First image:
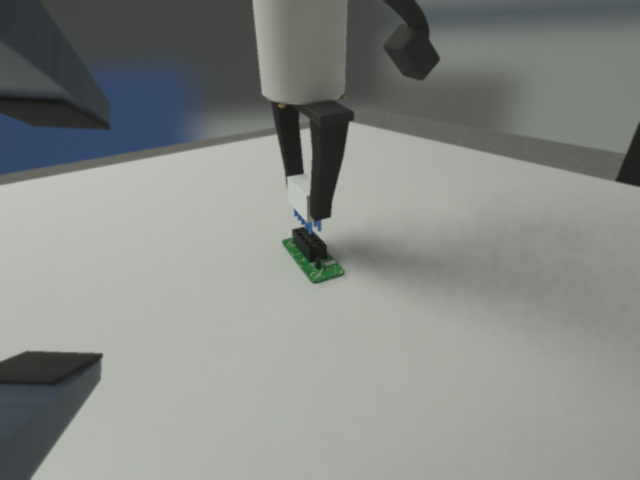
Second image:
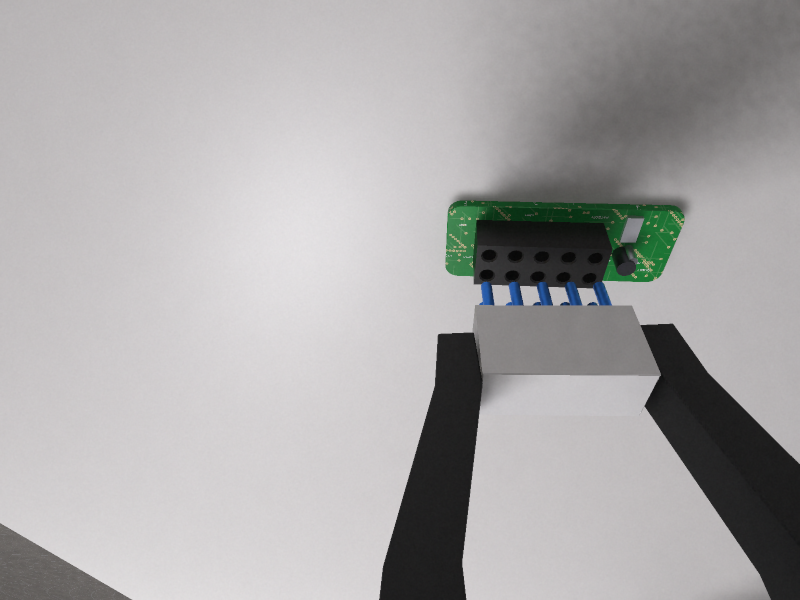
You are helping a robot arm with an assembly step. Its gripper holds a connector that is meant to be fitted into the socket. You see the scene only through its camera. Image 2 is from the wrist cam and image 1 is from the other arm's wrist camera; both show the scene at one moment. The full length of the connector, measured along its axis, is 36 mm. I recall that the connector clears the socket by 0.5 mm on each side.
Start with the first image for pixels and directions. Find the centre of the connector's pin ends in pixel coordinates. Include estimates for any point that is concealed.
(307, 223)

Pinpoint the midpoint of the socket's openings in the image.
(308, 236)

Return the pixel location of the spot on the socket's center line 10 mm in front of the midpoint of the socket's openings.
(308, 226)

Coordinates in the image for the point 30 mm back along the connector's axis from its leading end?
(306, 190)

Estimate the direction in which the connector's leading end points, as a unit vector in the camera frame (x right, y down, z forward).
[0.00, 0.85, 0.53]

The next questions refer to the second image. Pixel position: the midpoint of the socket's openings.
(540, 267)

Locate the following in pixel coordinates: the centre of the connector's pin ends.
(539, 295)

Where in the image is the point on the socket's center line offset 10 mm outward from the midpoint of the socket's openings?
(543, 289)

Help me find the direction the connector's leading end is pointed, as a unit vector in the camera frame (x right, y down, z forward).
[0.03, -0.69, 0.72]

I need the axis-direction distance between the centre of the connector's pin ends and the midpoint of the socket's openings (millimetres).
12.8 mm

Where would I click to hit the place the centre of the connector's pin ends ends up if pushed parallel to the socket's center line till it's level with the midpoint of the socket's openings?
(535, 267)

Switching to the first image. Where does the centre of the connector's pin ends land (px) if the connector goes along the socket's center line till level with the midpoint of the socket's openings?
(307, 236)

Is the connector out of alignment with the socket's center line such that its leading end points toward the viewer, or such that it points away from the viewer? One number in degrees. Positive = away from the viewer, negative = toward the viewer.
+2.7

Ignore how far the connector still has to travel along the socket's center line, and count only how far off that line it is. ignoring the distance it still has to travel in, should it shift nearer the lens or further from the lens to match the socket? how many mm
nearer the lens, 1.3 mm

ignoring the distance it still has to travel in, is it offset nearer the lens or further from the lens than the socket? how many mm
further from the lens, 1.3 mm

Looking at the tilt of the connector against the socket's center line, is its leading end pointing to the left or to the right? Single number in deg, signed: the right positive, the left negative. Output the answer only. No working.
-1.4

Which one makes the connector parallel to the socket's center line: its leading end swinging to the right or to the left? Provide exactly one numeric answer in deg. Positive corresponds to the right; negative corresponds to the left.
+1.4

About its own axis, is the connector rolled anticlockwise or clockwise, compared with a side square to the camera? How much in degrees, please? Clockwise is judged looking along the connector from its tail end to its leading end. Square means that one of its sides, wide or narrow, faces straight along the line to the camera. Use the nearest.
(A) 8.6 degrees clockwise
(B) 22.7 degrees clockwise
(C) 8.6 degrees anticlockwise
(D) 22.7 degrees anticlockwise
D
